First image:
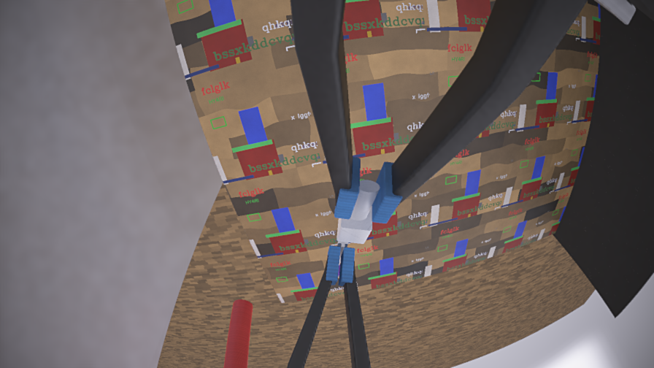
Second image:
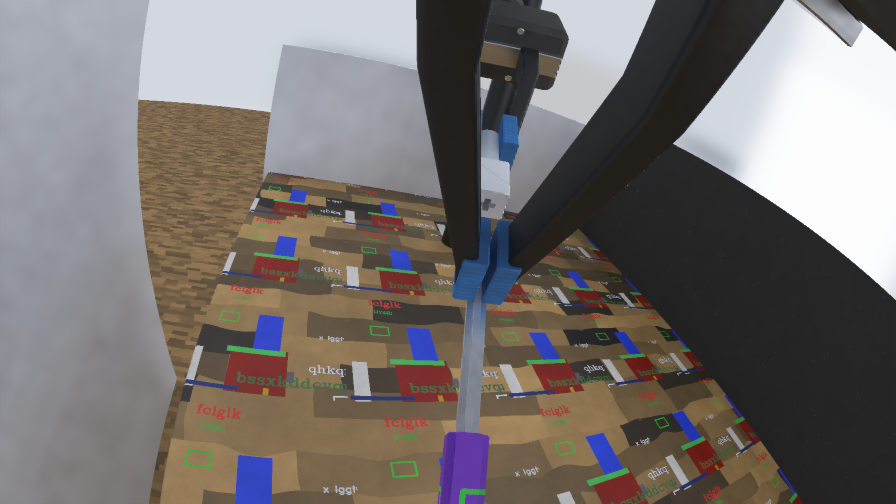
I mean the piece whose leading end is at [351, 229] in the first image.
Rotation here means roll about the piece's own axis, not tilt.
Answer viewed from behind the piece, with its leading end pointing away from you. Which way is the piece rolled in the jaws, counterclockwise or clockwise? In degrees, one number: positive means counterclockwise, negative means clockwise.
0.0
